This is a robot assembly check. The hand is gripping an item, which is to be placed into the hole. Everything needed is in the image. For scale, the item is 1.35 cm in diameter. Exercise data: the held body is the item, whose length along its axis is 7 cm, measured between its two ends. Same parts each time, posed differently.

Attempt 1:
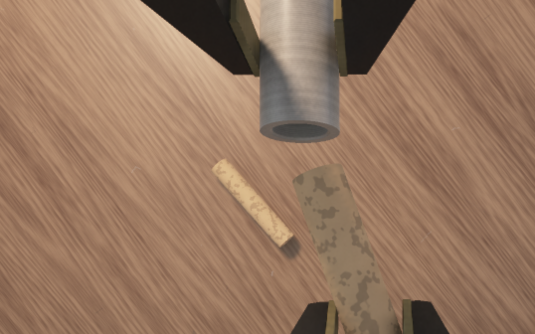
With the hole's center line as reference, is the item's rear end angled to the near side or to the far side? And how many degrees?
near side, 2°
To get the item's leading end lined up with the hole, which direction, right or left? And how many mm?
left, 4 mm
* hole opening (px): (300, 132)
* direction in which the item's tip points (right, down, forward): [-0.34, -0.94, 0.07]
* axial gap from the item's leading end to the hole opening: 10 mm

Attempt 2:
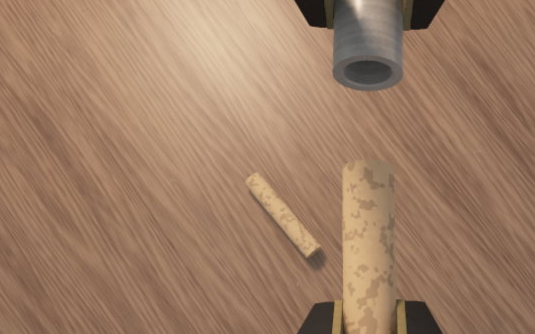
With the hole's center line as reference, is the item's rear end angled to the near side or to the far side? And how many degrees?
far side, 2°
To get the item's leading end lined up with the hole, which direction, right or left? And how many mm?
0 mm
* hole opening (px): (367, 74)
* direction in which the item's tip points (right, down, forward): [-0.01, -0.99, 0.16]
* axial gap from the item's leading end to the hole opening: 30 mm

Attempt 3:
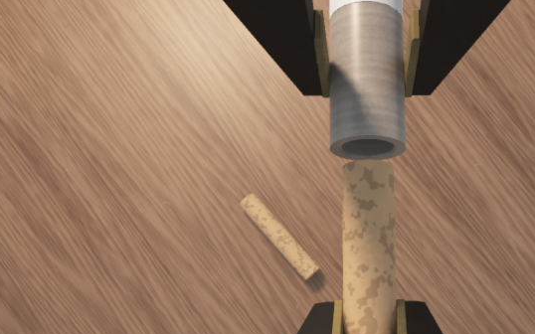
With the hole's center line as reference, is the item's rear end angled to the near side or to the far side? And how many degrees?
0°
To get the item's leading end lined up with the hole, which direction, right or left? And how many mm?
0 mm
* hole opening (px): (367, 149)
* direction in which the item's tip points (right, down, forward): [-0.01, -0.99, 0.16]
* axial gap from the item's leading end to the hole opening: 5 mm

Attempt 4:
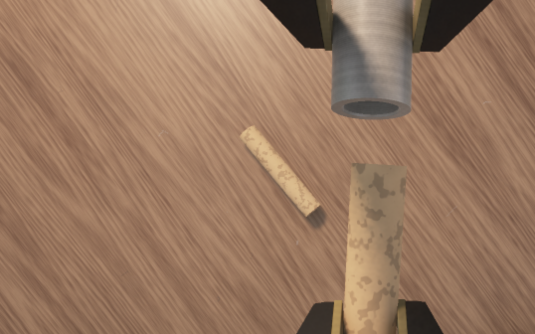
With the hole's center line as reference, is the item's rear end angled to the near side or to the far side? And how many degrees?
far side, 9°
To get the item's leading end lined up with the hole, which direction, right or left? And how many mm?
left, 2 mm
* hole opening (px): (371, 109)
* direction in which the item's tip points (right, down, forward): [0.06, -0.99, -0.14]
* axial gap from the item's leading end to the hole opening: 15 mm
